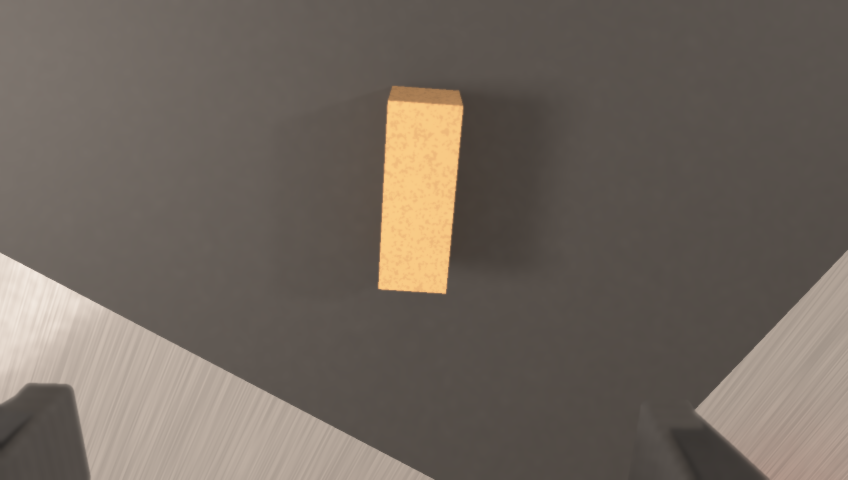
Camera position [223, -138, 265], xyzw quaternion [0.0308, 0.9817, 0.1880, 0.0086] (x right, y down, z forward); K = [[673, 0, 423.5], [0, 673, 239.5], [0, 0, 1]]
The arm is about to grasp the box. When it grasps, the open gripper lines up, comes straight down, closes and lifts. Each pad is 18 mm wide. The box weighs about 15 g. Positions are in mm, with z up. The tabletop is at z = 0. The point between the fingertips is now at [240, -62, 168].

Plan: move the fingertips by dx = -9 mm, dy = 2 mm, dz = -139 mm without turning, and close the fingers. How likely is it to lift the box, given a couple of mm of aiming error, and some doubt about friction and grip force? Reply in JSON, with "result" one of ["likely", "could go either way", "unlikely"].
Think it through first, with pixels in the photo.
Open fingertips: [287, 195] and [550, 202]
Their height above the table: 29 mm
Way in: clear.
The fingers overlap it by 4 mm from their tips.
Width at the pads: 26 mm
Once gripped, the pads press on it head-on.
Weight: about 15 g
Center of mass: [419, 189], 0 mm horizontally from the middle of where it's gripped
The pads can hold that.
Answer: {"result": "likely"}
